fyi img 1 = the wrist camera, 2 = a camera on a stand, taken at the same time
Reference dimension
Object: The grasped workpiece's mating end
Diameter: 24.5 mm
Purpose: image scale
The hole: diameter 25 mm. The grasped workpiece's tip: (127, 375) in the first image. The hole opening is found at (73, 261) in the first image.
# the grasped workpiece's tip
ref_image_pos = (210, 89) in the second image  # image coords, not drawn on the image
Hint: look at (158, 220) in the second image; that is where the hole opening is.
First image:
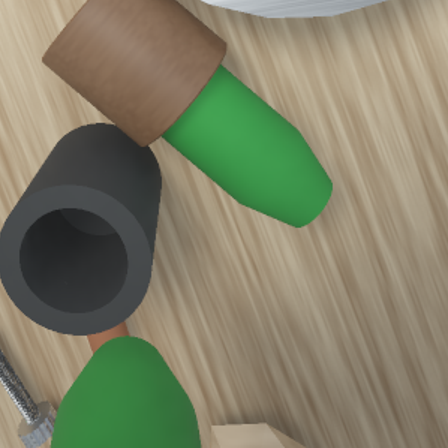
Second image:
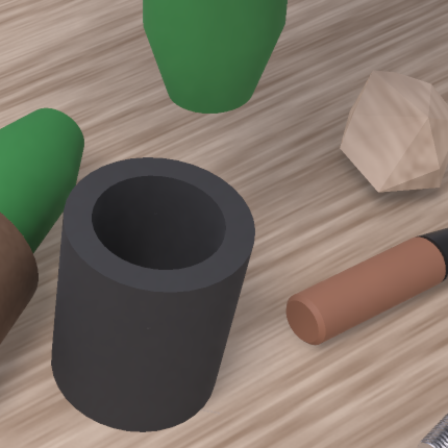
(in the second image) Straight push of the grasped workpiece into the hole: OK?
Not yet. Tilt the grasped workpiece's rear end 7 degrees to the right and 3 degrees nearer to the camera, pivoting on its leading end. Shift the grasped workpiece 5 mm to the left and 18 mm nearer to the camera. Then push it straight in.
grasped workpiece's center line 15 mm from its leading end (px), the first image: (126, 434)
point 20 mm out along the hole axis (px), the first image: (52, 318)
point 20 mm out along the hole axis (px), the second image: (172, 139)
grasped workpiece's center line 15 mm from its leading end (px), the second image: (213, 17)
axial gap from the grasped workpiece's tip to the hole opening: 18 mm
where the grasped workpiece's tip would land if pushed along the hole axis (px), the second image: (195, 162)
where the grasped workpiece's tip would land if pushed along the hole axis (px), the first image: (135, 315)
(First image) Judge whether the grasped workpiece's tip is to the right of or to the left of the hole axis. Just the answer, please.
right
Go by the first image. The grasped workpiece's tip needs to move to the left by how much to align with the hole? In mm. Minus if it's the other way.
17
